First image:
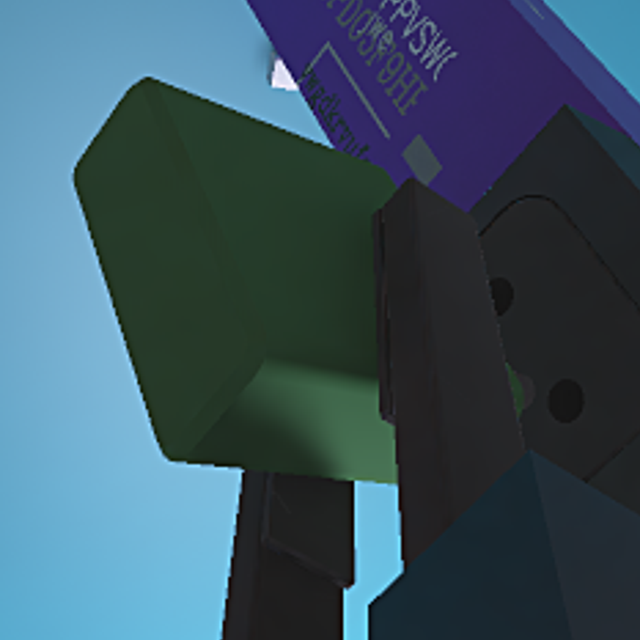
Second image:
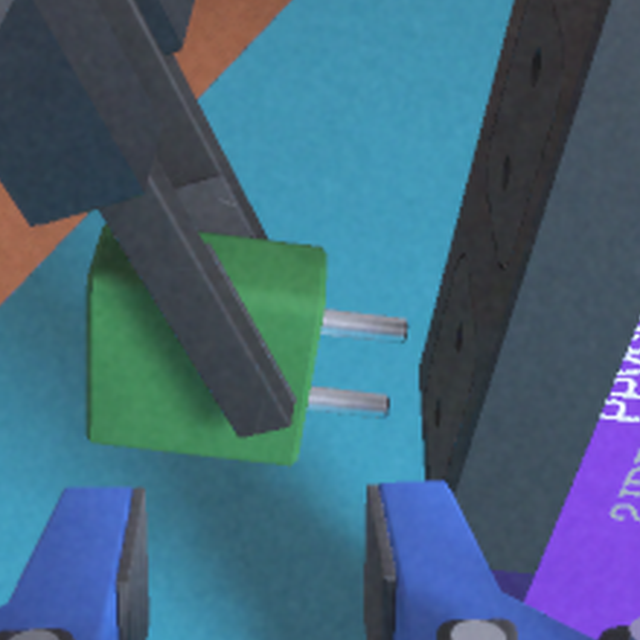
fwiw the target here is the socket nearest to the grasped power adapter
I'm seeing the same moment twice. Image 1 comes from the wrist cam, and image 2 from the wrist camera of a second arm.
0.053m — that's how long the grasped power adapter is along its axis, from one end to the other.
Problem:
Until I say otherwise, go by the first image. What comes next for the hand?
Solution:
It's lined up and straight, so push it straight in.
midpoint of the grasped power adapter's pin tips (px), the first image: (487,336)
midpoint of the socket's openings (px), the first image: (530,346)
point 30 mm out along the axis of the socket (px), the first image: (377,307)
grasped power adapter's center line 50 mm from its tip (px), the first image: (174,254)
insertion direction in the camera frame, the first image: [0.70, 0.25, 0.66]
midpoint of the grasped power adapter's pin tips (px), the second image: (396,370)
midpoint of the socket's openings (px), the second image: (448,376)
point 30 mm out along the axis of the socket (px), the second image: (279,356)
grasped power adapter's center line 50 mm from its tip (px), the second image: (112,336)
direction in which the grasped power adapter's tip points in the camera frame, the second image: [0.99, 0.12, 0.03]
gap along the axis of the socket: 9.2 mm
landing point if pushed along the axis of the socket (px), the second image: (448,376)
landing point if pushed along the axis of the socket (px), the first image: (529,347)
